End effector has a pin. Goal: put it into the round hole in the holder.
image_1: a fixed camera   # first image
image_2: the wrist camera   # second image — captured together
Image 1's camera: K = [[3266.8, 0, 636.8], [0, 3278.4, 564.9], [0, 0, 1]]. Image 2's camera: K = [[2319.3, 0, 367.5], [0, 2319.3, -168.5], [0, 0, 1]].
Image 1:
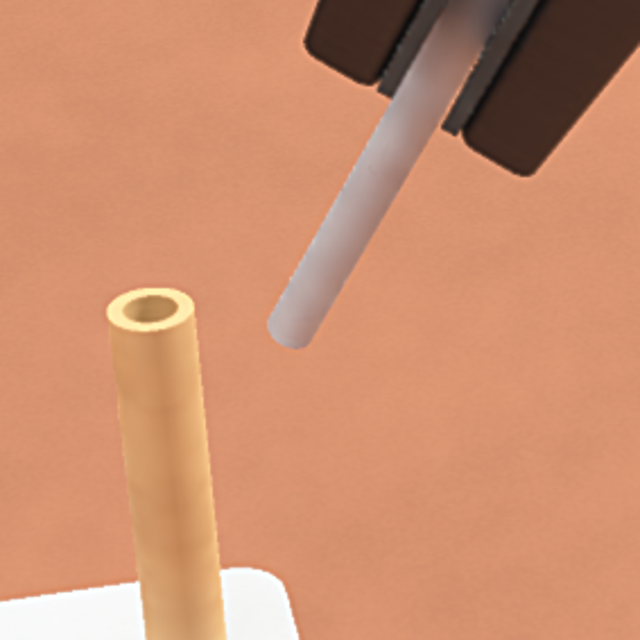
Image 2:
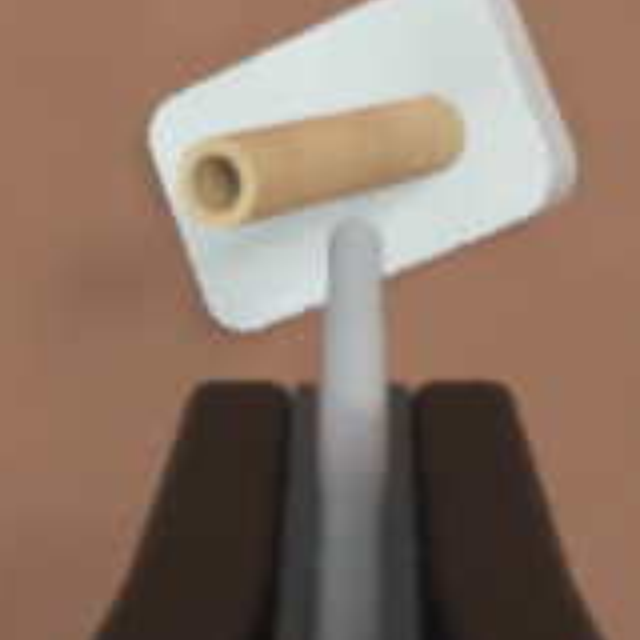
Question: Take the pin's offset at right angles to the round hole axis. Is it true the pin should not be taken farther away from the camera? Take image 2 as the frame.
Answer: No

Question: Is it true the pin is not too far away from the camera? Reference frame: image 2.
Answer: Yes

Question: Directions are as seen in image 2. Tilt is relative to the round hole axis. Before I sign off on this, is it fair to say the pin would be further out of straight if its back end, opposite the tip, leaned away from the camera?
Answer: No

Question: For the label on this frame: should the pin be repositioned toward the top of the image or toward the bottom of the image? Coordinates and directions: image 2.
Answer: Top

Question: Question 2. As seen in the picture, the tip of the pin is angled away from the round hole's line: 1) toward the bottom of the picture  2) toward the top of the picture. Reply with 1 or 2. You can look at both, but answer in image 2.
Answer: 2

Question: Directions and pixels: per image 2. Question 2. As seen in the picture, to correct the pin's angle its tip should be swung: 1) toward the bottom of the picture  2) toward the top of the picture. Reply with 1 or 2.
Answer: 1
